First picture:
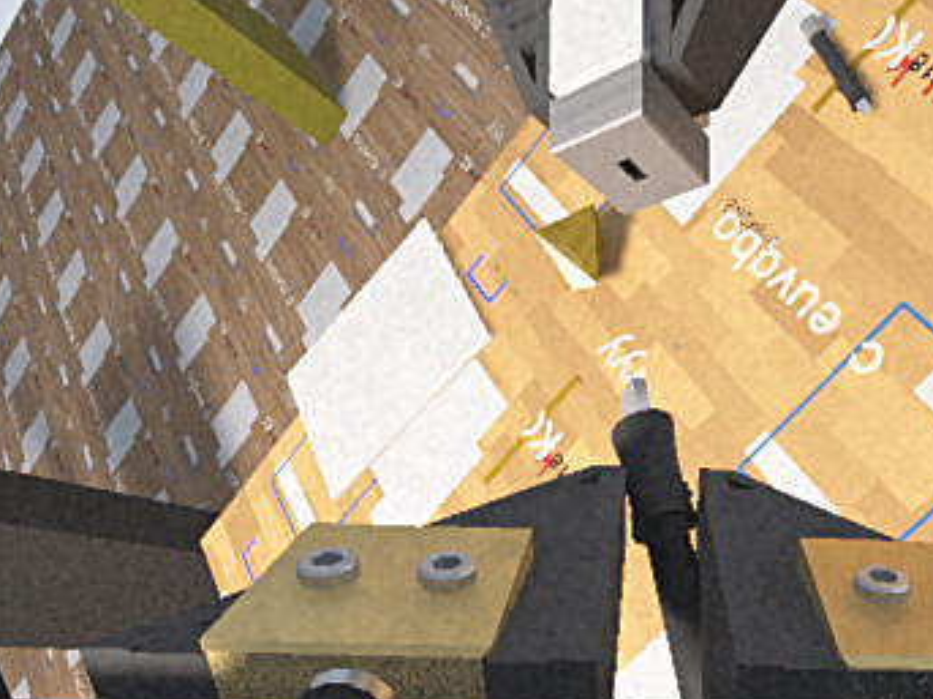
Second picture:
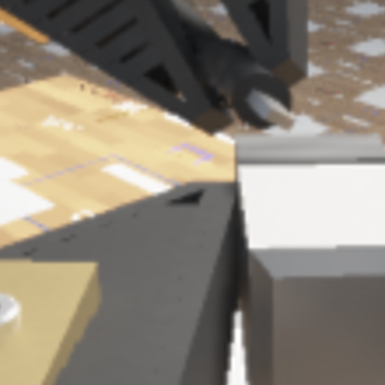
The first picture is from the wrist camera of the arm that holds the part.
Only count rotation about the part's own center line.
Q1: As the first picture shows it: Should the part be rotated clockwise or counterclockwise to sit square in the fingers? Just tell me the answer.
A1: Counterclockwise

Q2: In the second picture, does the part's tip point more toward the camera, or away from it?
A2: Toward

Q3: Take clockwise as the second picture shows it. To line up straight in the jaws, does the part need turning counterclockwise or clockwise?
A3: Clockwise

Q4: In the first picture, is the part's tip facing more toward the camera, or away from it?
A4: Away
